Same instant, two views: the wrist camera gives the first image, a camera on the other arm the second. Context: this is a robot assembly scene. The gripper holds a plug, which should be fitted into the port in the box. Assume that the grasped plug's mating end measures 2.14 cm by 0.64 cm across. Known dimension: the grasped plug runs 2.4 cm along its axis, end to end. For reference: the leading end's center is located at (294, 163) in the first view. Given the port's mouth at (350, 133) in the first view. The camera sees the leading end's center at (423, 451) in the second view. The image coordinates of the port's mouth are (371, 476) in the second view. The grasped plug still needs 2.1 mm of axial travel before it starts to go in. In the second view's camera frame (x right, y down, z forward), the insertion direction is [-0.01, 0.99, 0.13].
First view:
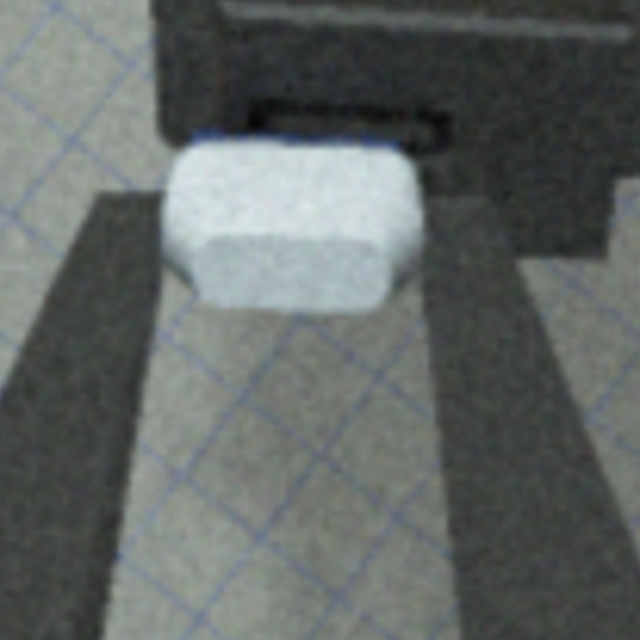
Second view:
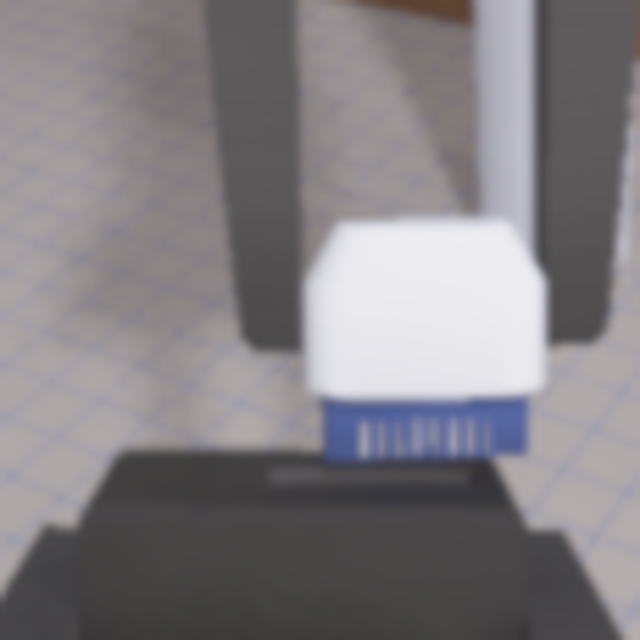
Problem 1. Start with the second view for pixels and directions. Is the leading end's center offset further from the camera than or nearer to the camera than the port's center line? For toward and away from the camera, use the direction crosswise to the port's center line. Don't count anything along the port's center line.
further
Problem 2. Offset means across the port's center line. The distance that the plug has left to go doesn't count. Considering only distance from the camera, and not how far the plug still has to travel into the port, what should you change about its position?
Move it closer to the camera
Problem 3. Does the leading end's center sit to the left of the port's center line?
no
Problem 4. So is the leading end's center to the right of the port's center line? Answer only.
yes
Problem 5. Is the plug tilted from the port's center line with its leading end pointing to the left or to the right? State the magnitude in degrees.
2° right
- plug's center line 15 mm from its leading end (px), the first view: (292, 228)
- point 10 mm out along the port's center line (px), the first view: (349, 176)
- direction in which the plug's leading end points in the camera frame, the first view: [0.02, -0.32, 0.95]
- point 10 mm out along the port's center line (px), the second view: (372, 381)
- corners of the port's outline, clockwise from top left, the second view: (267, 468), (472, 470), (479, 485), (265, 483)
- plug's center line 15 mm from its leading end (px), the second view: (422, 310)
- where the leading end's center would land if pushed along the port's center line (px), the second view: (423, 470)
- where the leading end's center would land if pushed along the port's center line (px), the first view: (295, 155)
